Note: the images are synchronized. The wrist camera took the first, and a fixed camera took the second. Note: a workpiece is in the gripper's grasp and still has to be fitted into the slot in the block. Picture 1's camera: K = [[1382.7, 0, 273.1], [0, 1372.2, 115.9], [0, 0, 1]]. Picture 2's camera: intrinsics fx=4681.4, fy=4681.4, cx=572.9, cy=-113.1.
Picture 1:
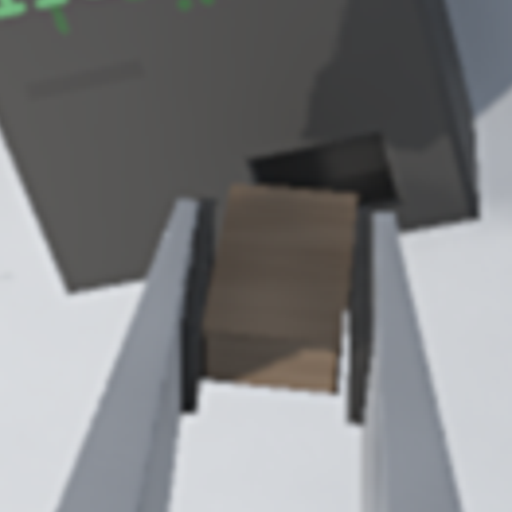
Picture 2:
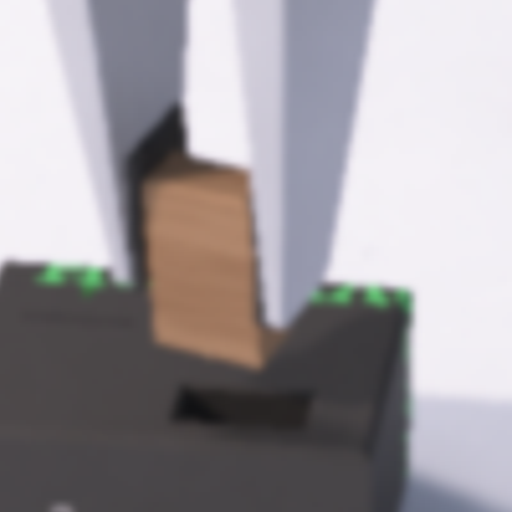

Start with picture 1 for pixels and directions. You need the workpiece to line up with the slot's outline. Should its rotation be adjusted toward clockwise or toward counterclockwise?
It should be adjusted toward counterclockwise.
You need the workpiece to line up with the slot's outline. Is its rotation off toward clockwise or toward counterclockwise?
It's off toward clockwise.
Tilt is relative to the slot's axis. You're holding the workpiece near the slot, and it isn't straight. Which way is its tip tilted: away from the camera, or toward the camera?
toward
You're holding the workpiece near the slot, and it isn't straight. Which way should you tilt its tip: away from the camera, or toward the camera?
away
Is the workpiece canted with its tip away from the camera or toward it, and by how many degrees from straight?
Tip toward the camera, 9°
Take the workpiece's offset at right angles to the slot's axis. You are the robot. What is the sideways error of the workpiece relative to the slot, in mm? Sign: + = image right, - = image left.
-4 mm
